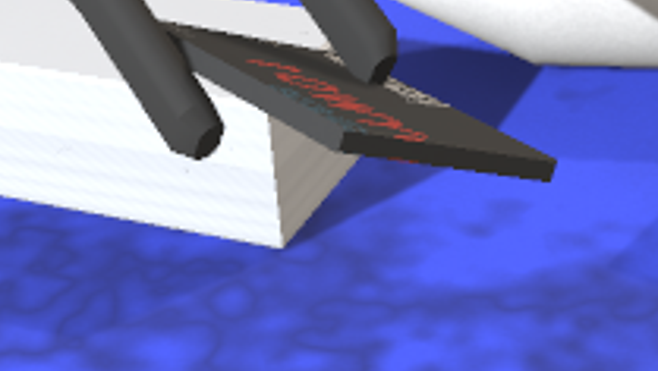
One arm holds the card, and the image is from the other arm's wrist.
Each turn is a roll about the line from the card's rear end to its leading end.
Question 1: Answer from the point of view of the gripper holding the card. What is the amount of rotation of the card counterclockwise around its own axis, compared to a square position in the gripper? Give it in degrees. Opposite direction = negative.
28.3
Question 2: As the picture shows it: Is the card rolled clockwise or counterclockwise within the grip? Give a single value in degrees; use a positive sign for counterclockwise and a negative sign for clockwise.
-28.3
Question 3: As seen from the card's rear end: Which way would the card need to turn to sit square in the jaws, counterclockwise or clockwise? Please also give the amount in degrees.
28.3° clockwise
